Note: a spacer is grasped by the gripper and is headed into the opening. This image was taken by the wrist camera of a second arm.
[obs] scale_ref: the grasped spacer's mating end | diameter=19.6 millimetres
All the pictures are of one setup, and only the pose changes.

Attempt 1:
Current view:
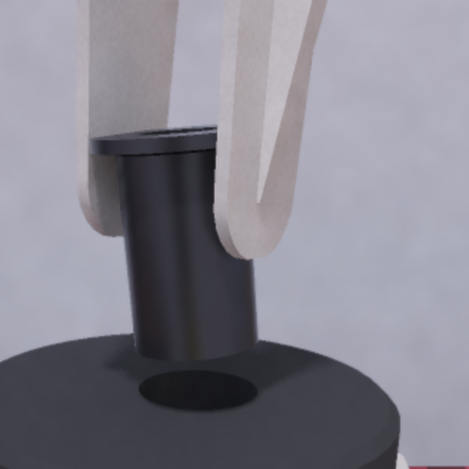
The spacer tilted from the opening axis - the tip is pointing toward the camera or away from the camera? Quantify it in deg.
toward, 2°
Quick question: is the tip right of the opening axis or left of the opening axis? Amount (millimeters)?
left, 0.4 mm
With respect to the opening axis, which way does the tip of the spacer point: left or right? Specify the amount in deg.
right, 6°
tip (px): (196, 343)
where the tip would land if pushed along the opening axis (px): (195, 400)
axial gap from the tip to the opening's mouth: 9.6 mm

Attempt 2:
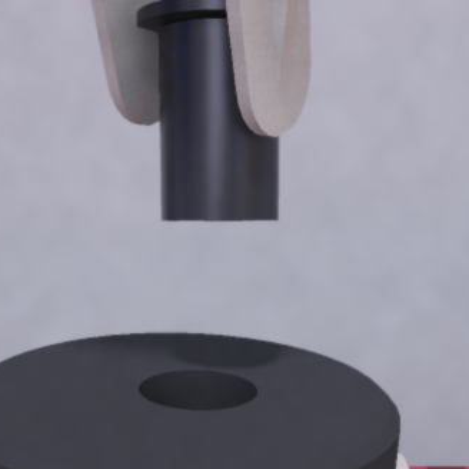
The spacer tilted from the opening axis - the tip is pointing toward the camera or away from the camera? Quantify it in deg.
toward, 10°
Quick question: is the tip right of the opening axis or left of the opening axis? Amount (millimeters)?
right, 2.8 mm
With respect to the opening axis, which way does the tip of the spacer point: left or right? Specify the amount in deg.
right, 2°
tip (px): (219, 220)
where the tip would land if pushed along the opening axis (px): (214, 372)
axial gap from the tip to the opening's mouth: 26.4 mm

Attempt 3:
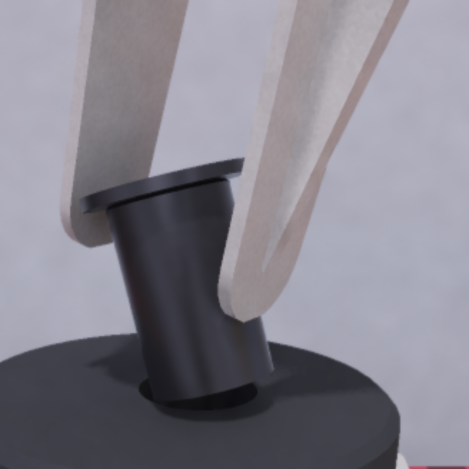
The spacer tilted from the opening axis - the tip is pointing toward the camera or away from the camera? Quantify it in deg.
toward, 10°
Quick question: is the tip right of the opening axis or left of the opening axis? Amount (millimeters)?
right, 2.4 mm
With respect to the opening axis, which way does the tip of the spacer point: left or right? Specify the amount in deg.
right, 15°
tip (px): (213, 383)
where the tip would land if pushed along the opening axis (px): (212, 404)
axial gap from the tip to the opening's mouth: 3.6 mm

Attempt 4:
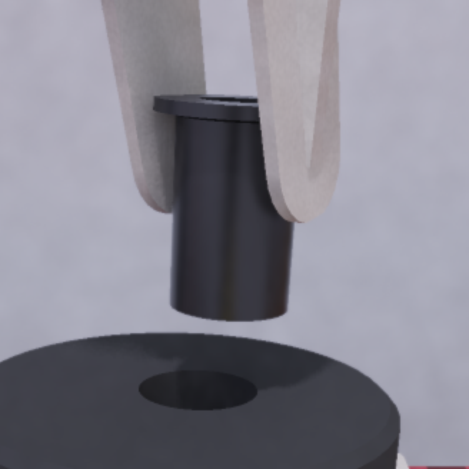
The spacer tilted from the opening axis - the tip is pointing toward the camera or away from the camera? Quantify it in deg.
0°
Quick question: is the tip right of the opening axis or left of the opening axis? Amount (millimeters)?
right, 4.6 mm
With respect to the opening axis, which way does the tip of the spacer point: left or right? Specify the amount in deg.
left, 1°
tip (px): (228, 305)
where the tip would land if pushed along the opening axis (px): (225, 383)
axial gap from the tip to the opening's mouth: 13.6 mm

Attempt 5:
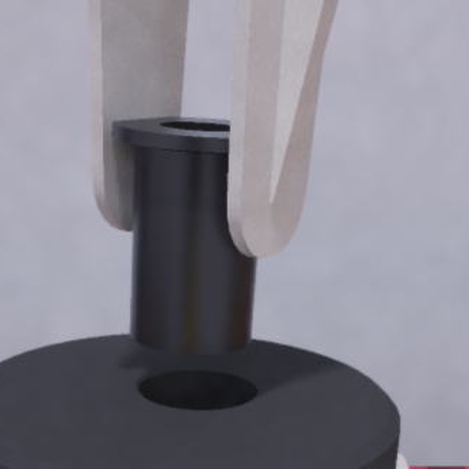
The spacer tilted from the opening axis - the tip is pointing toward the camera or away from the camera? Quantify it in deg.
away, 1°
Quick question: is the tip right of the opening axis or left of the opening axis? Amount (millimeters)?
left, 1.5 mm
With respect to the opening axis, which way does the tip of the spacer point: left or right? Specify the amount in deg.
left, 2°
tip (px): (190, 335)
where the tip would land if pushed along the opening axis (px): (189, 393)
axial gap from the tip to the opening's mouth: 10.0 mm

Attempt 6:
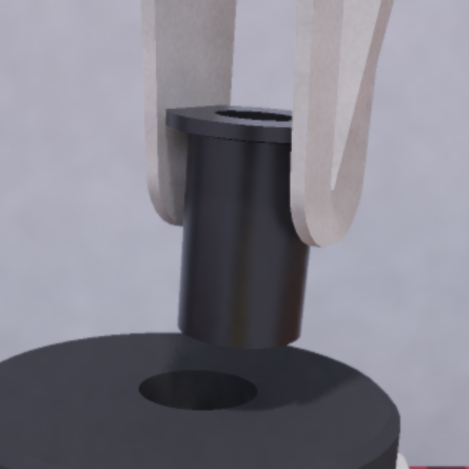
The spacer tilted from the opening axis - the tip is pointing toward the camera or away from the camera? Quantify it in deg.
away, 2°
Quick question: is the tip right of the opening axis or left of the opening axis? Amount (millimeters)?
right, 6.3 mm
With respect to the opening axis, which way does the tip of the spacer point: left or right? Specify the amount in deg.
left, 2°
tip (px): (239, 328)
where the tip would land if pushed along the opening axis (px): (236, 399)
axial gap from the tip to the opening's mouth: 12.0 mm

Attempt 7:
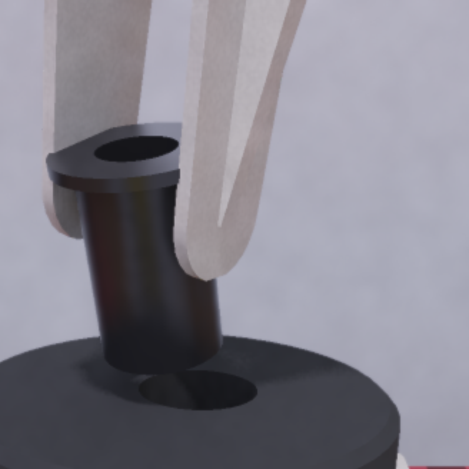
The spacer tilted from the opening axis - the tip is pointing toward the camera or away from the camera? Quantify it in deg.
away, 11°
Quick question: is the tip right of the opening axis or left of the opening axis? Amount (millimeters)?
left, 6.0 mm
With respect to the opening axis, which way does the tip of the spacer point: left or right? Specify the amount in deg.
right, 7°
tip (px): (162, 345)
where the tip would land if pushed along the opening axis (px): (162, 390)
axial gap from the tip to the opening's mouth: 7.8 mm

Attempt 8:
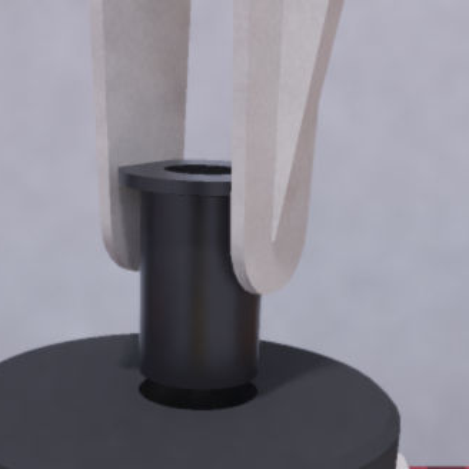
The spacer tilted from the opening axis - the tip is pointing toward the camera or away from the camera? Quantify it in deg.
0°
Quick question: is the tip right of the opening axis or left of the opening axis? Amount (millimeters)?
0.0 mm
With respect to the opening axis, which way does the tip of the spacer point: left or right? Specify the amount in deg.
0°
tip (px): (198, 369)
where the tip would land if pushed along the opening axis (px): (198, 389)
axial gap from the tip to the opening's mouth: 3.4 mm
